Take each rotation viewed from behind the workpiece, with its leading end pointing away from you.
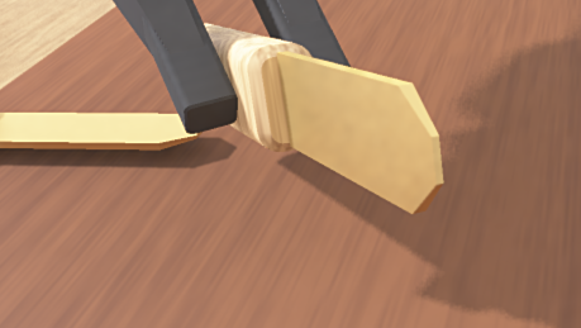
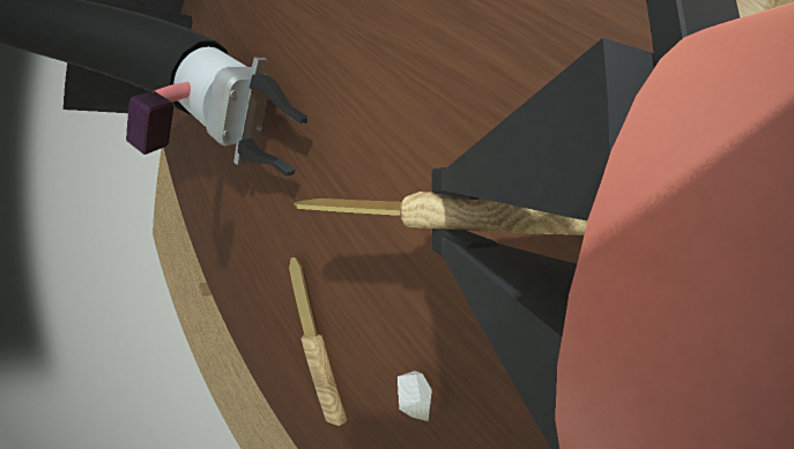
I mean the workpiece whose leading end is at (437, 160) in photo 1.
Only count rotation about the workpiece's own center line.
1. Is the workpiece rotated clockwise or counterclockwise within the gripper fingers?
counterclockwise
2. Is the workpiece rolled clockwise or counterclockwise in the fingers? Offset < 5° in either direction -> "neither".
counterclockwise
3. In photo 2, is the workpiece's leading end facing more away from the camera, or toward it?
away
